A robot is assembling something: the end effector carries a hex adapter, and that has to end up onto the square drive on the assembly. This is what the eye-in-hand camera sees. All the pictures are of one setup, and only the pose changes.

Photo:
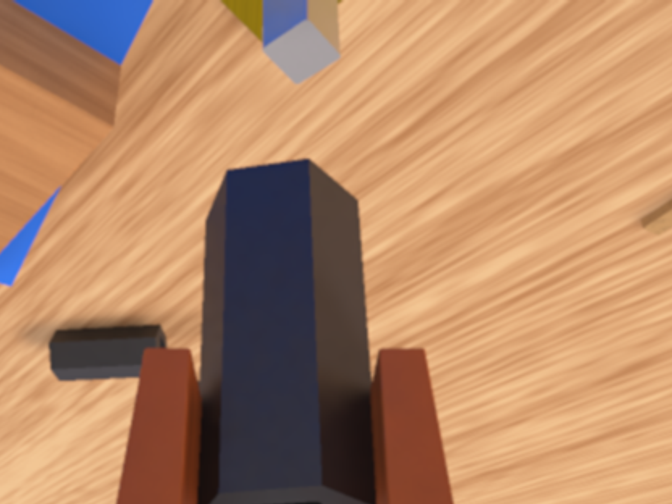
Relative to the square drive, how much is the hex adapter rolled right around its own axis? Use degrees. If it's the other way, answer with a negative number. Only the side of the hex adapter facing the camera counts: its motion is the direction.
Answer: 28
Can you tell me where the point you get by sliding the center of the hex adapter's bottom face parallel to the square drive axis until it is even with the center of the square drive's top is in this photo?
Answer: [280, 65]
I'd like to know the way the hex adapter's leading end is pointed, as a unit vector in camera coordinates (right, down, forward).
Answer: [-0.02, -0.89, 0.45]
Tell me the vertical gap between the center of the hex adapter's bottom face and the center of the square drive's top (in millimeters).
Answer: 29.9 mm

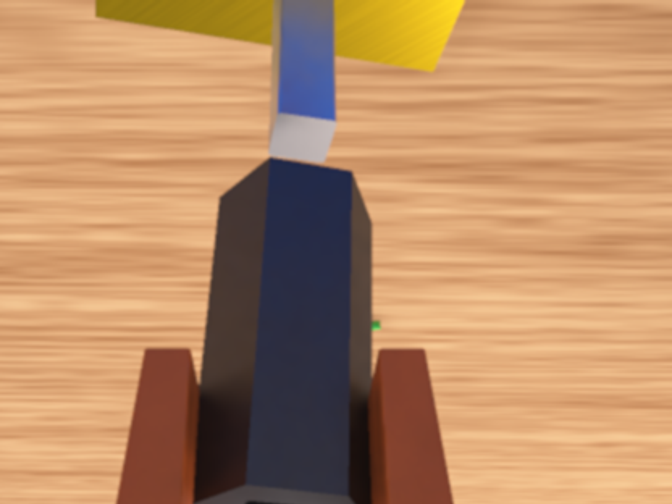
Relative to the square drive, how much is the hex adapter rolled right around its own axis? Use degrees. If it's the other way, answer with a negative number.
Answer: 1
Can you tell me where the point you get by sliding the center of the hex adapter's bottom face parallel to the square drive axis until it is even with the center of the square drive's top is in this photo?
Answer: [297, 130]
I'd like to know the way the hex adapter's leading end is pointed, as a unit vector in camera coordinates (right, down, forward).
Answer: [0.05, -0.89, 0.45]
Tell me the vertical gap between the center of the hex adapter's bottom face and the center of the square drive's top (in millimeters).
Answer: 15.5 mm

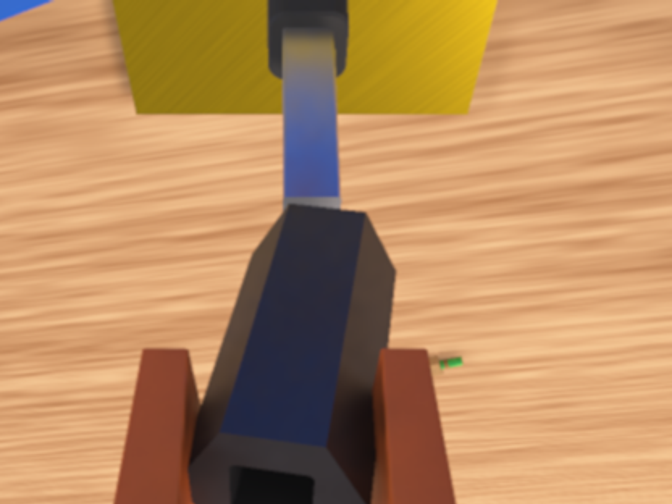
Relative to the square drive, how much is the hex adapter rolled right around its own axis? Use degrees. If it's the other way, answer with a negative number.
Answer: 0
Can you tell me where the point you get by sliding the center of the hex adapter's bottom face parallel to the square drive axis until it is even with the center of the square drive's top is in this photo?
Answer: [322, 216]
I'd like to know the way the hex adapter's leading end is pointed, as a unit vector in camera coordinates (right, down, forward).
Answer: [0.16, -0.69, 0.71]
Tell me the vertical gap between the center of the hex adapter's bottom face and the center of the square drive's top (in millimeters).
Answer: 9.2 mm

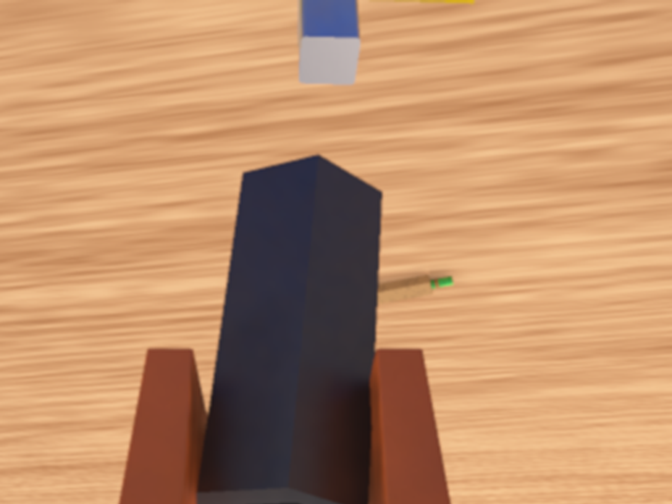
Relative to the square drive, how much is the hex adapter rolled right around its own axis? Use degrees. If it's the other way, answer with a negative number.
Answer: -26
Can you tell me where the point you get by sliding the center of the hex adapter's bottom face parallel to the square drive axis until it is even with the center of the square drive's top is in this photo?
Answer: [305, 63]
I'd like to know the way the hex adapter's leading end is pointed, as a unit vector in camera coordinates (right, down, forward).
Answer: [0.09, -0.90, 0.43]
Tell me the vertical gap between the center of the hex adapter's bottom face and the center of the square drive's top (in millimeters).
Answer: 29.5 mm

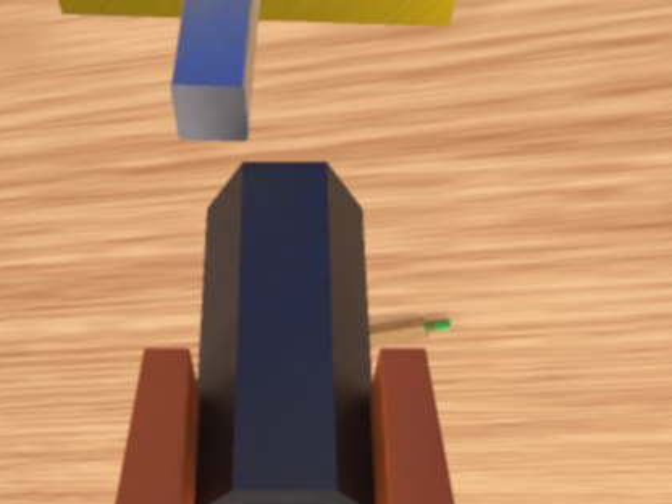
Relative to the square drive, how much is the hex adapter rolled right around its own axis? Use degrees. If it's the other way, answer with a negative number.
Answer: 0
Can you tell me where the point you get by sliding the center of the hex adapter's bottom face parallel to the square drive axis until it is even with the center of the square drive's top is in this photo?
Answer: [285, 203]
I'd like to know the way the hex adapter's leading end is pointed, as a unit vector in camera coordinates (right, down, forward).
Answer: [0.00, -0.90, 0.44]
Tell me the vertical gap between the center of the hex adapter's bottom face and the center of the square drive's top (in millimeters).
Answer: 0.7 mm
